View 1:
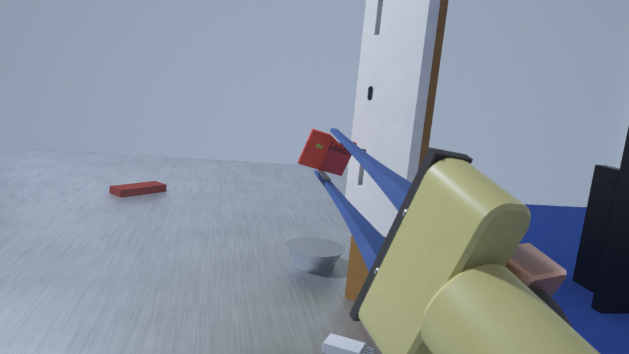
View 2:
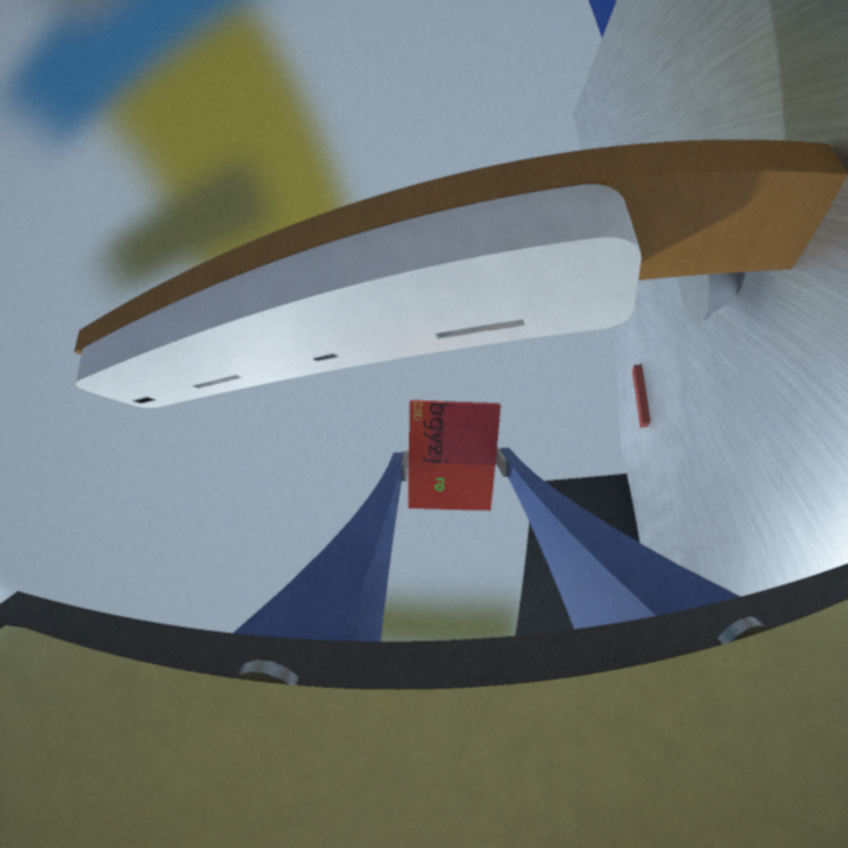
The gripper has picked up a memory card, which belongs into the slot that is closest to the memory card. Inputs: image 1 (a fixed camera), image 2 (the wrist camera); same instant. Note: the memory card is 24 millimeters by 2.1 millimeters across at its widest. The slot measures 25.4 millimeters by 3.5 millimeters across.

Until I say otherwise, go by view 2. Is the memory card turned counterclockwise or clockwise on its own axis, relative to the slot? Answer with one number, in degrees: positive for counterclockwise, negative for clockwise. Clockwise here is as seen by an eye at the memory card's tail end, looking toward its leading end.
-19
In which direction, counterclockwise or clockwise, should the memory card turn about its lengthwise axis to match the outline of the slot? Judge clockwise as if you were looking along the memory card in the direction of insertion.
counterclockwise
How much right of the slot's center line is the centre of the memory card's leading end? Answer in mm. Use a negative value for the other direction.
-7.7
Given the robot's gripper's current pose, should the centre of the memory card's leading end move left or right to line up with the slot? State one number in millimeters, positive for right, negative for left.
7.7
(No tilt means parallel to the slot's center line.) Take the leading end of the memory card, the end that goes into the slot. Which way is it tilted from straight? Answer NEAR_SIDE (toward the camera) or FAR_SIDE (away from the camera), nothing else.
NEAR_SIDE
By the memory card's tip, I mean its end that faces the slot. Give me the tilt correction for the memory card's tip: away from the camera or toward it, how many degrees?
Away from the camera, 33°
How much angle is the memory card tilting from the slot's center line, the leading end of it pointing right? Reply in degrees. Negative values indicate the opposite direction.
6
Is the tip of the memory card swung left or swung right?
It's swung right.
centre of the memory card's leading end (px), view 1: (348, 159)
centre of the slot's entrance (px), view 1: (361, 167)
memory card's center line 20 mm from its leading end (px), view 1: (321, 151)
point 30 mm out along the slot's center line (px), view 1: (336, 171)
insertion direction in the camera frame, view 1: [0.61, -0.09, 0.79]
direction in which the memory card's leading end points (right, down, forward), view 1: [0.88, 0.24, 0.41]
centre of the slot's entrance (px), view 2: (479, 329)
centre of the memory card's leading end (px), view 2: (455, 402)
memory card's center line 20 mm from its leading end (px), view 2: (451, 471)
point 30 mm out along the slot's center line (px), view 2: (486, 434)
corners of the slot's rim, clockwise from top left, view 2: (434, 333), (523, 319), (525, 325), (438, 338)
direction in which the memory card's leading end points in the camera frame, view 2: [0.02, -0.94, -0.34]
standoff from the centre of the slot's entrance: 21.0 mm
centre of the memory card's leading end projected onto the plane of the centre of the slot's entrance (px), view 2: (451, 329)
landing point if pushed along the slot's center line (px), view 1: (366, 157)
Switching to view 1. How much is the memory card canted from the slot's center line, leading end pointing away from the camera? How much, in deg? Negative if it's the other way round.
-26
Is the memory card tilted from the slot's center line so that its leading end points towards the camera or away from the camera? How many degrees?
26° towards
